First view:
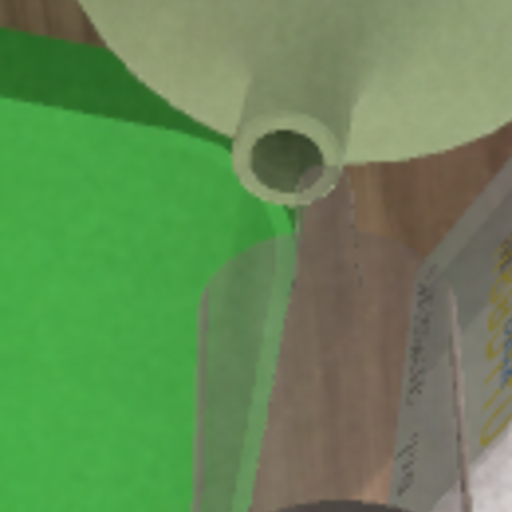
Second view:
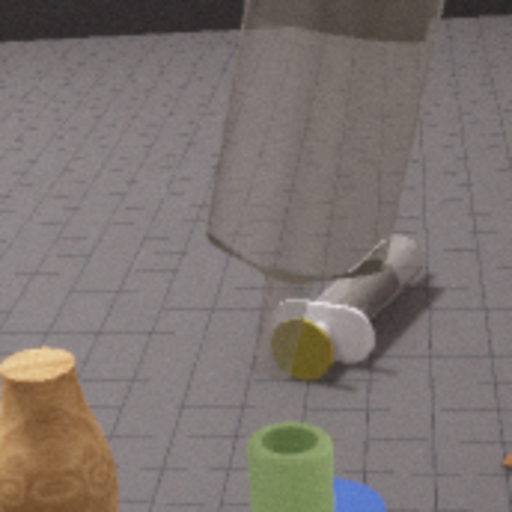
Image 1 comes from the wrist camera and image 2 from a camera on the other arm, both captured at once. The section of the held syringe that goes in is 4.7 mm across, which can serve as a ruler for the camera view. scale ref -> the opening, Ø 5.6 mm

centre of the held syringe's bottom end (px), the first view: [324, 183]
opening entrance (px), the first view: [286, 161]
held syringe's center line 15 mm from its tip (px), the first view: [328, 338]
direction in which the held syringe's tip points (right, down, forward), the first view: [-0.11, -0.72, 0.69]
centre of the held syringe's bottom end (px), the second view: [270, 371]
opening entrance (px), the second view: [289, 440]
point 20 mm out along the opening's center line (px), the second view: [281, 253]
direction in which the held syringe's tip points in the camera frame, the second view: [-0.13, 0.93, 0.34]
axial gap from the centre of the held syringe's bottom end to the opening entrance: 6 mm
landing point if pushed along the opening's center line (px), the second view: [273, 423]
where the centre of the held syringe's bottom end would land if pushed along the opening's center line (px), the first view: [332, 141]
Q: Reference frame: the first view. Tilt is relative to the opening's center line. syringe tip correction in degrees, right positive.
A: 9
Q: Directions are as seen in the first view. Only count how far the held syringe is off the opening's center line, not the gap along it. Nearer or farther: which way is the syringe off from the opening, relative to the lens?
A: Nearer
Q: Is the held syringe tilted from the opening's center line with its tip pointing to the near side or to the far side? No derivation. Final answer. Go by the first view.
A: near side
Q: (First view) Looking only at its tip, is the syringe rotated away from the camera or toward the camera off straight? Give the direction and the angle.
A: Toward the camera, 11°
